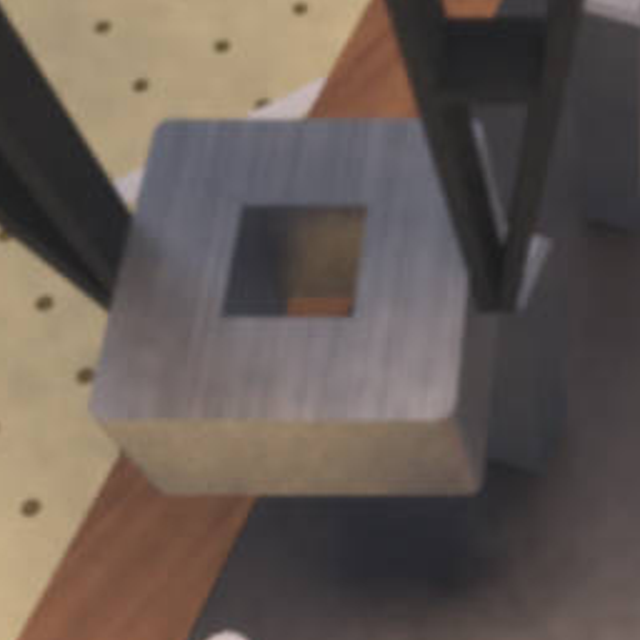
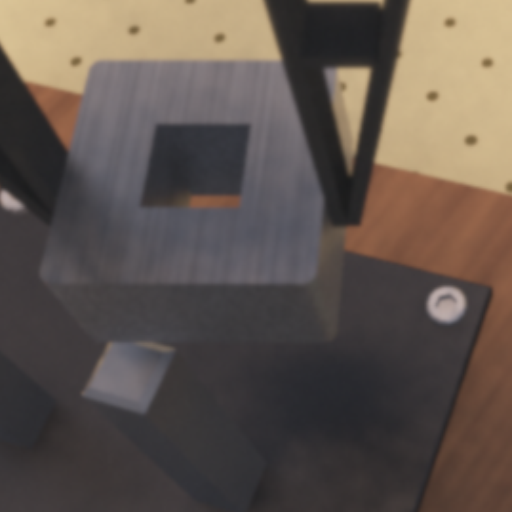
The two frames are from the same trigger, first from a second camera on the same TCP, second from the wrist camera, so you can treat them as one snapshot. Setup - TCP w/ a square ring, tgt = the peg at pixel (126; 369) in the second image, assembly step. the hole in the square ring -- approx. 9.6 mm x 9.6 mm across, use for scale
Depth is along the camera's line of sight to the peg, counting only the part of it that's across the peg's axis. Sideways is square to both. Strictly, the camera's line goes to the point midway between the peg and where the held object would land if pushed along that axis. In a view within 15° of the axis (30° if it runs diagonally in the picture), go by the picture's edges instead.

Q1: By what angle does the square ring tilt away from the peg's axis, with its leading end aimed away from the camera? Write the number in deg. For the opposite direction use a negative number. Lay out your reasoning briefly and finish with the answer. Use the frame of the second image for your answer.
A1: If it were straight, the square ring would be seen about 33° from end-on
It's seen about 31° from end-on
Its upper end leans 33 - 31 = 2° toward the camera, so its leading end points away from the camera
Final answer: +2
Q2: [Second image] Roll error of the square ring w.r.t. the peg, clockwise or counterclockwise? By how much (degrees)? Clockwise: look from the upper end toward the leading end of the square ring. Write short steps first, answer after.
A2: Across its leading end, its midline runs from (111,233) to (346,233)
Matched to the peg, that would run from (122,204) to (338,264)
So it's rolled about 17° counterclockwise
Final answer: counterclockwise, 17 degrees
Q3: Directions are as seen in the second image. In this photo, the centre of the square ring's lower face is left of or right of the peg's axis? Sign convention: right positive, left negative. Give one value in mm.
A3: +17.0
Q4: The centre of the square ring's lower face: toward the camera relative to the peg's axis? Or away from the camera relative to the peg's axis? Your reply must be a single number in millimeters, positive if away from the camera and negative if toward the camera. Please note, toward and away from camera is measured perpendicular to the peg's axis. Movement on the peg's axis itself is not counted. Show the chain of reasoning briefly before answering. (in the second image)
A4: The second image: leading end at (229,233), peg at (126,369)
The first image: leading end at (339,348), peg at (497,257)
Let g be the gap along the axis, d the offset away from the second image's camera, and s the offset to the right in the second image
s ≈ 17.0 mm
In the second image it looks 3.9 mm out along the axis: 0.51 g + 0.85 d - 0.11 s = 3.9
In the first image it looks -5.5 mm out along the axis: 0.5 g - 0.77 d - 0.4 s = -5.5
Solving: g = 6.8 mm, d = 2.7 mm
Final answer: +2.7
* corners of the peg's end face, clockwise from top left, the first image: (478,222), (539,240), (516,294), (453,276)
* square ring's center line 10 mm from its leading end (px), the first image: (310,289)
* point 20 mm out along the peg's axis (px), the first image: (478,134)
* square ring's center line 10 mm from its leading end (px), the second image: (207,187)
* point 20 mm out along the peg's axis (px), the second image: (51,289)
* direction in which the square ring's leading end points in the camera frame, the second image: [0.00, 0.51, 0.86]
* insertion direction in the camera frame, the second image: [0.05, 0.52, 0.85]
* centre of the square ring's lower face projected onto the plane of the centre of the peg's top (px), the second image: (245,262)
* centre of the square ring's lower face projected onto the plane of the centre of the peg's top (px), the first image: (352,382)
